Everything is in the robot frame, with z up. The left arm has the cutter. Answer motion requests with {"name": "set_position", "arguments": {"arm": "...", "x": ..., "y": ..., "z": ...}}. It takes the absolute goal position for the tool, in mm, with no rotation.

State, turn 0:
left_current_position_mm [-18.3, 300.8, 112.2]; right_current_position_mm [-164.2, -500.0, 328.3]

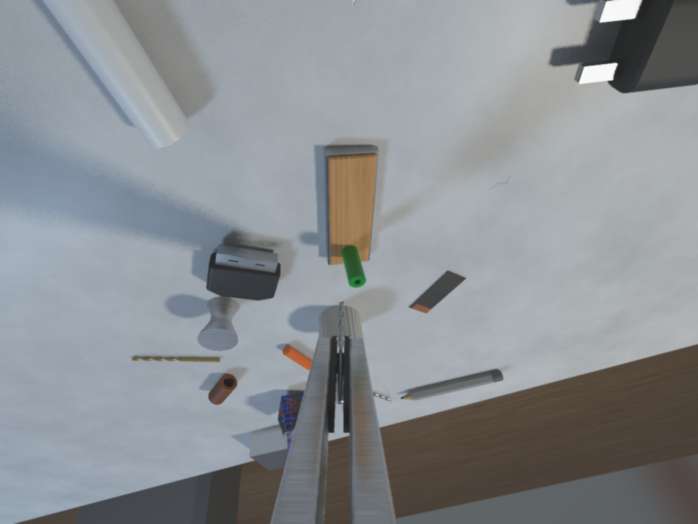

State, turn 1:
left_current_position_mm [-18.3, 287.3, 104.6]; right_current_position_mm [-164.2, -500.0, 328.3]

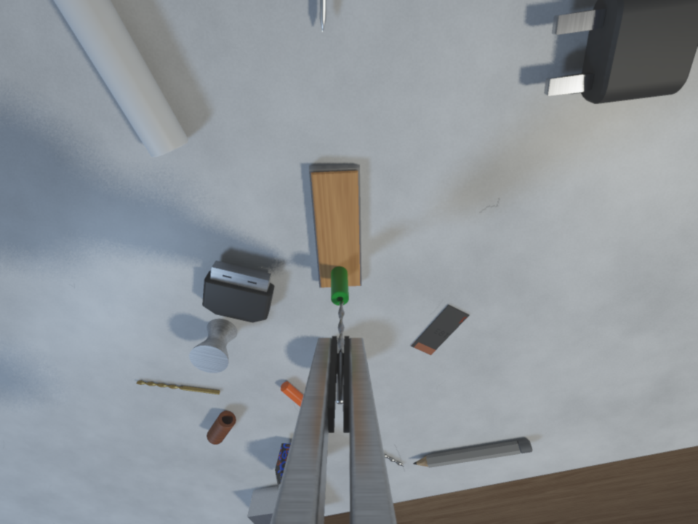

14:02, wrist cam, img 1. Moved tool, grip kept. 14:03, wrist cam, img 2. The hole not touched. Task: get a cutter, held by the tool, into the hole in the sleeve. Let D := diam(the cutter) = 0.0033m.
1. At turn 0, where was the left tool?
[-18.3, 300.8, 112.2]
